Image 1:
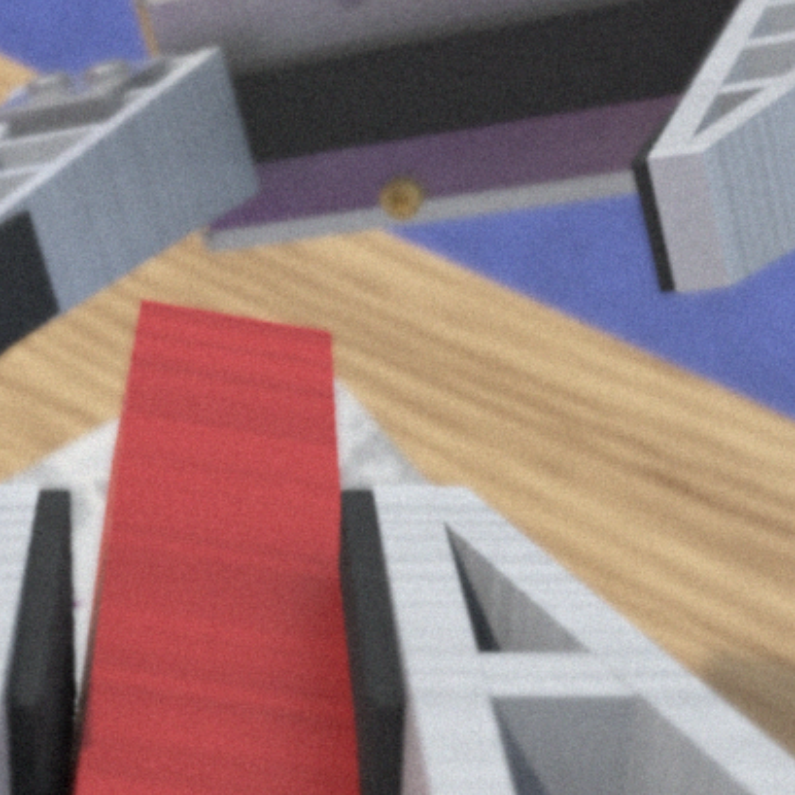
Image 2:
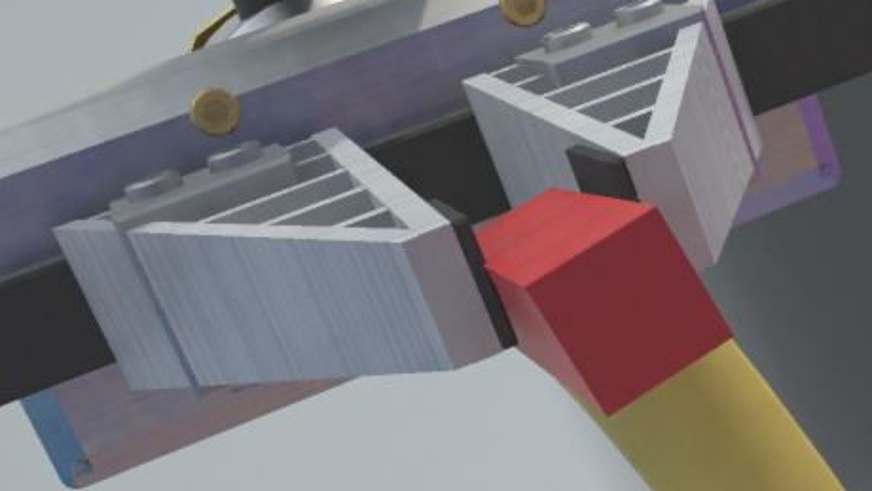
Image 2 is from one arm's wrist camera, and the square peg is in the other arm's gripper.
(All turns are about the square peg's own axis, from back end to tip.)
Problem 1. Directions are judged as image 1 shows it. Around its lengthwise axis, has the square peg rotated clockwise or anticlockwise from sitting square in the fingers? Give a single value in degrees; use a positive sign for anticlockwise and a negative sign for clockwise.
-10

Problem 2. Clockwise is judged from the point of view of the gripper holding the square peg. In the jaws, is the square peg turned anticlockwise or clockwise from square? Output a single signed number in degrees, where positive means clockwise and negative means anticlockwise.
10

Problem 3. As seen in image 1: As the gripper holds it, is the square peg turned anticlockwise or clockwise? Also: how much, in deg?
clockwise, 10°

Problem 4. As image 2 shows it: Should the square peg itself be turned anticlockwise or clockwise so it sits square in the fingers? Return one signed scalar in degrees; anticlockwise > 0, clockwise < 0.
-10

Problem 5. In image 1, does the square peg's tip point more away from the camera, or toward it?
away
